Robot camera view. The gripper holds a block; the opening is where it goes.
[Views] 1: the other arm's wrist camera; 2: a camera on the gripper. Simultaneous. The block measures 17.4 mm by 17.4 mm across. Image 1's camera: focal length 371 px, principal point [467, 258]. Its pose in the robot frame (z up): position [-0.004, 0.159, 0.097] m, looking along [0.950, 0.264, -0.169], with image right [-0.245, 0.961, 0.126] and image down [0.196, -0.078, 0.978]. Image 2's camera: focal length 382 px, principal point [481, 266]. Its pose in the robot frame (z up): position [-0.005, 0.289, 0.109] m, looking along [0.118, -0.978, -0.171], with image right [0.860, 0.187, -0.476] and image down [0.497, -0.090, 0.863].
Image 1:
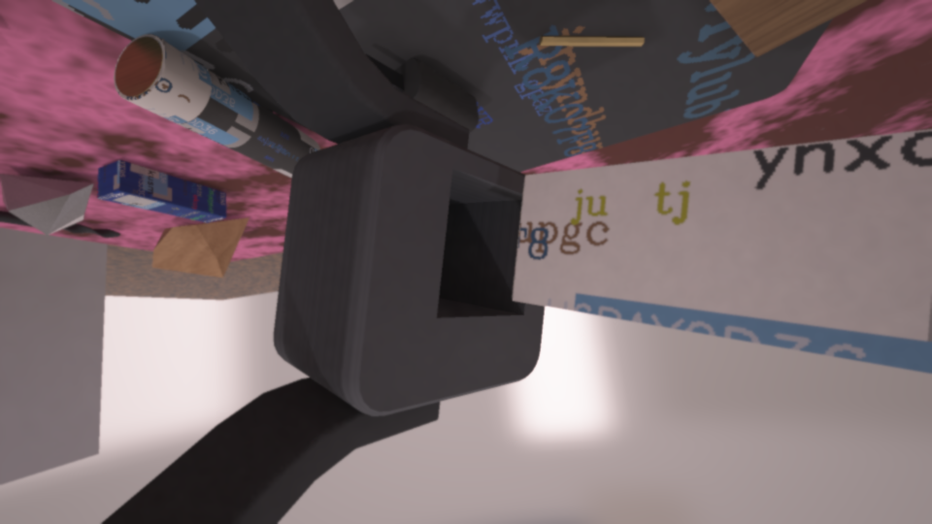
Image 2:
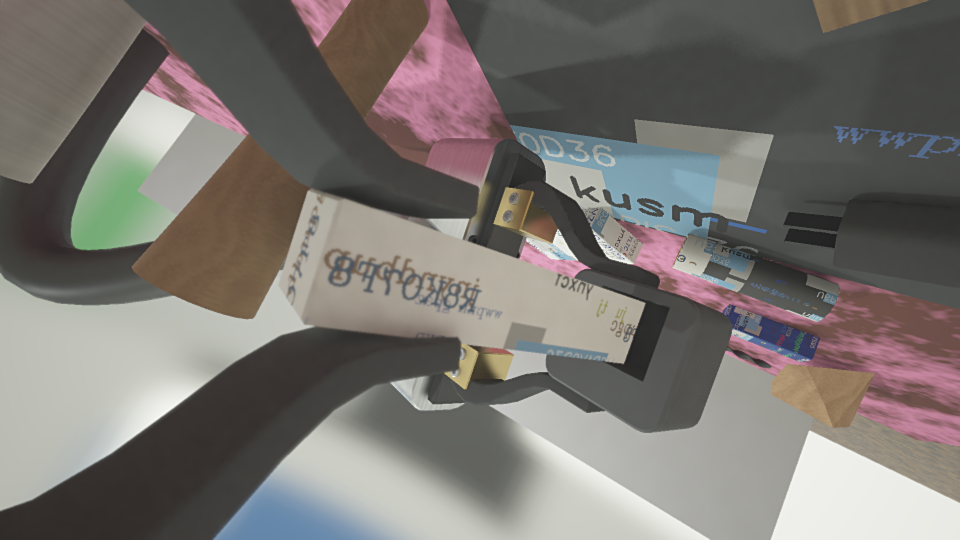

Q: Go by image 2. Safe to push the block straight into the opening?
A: Yes. It's lined up and straight, so guide it straight in.

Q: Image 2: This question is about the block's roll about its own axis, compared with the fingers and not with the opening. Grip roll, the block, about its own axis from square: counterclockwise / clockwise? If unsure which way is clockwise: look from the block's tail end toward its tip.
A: Clockwise
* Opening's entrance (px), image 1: [492, 250]
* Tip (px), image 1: [549, 244]
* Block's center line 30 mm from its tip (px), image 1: [812, 255]
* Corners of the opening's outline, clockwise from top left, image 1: [452, 168], [536, 199], [524, 315], [436, 318]
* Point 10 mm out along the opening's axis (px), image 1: [542, 253]
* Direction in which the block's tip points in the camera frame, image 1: [-0.72, -0.06, 0.69]
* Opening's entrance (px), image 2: [621, 330]
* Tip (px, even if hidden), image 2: [608, 322]
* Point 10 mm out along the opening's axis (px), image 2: [604, 326]
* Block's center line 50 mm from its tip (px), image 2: [479, 290]
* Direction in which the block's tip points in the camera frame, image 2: [0.74, 0.22, 0.64]
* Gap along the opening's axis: 1.0 cm
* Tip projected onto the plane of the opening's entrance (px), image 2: [626, 326]
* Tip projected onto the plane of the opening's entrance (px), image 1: [497, 242]
